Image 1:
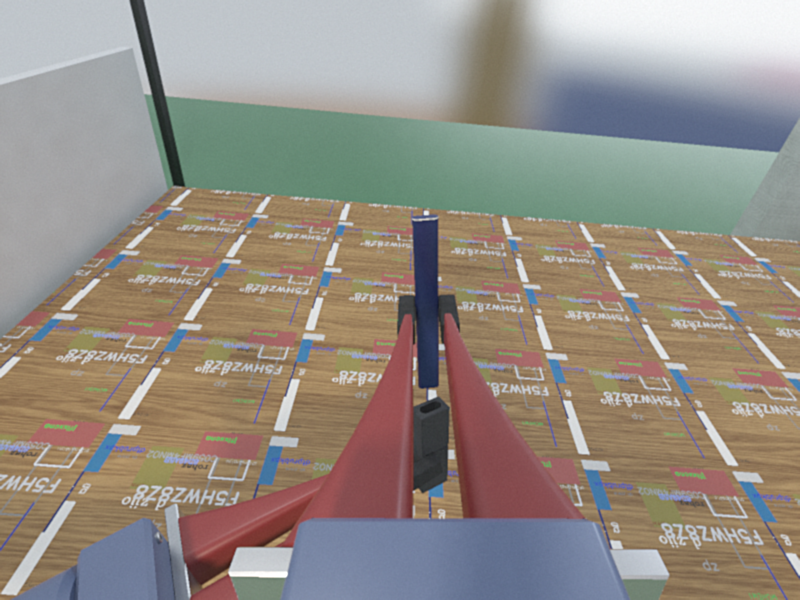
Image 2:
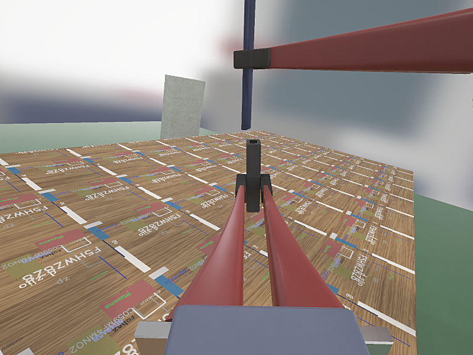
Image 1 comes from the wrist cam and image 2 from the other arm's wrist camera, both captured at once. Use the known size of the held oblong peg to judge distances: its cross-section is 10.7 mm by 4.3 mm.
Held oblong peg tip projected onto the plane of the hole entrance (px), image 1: (428, 399)
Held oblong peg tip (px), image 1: (428, 385)

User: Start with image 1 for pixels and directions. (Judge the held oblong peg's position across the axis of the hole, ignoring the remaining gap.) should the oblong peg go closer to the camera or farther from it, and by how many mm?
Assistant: closer to the camera, 6 mm

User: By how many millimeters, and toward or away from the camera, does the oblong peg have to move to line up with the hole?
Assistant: 6 mm toward the camera.
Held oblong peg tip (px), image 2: (246, 128)
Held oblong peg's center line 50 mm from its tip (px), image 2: (248, 54)

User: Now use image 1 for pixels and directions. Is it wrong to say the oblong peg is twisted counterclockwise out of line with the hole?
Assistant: Yes

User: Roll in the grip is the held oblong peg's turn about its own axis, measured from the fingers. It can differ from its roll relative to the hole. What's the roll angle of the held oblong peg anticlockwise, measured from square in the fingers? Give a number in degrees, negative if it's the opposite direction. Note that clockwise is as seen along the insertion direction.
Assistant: 6
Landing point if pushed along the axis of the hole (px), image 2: (246, 140)
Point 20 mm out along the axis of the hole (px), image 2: (253, 114)
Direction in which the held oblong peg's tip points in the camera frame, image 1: [0.05, 0.86, 0.51]
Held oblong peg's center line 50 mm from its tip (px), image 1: (426, 301)
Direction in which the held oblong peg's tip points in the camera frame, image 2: [-0.02, 0.92, 0.38]

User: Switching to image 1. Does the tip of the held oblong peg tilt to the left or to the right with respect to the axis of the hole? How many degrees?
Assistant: Right, 1 degree
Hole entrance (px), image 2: (253, 141)
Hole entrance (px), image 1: (430, 407)
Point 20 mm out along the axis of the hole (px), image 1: (430, 375)
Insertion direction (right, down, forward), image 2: [0.01, 0.94, 0.35]

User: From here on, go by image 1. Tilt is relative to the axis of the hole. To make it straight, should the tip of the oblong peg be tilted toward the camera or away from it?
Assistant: The tip should be tilted 3° toward the camera.
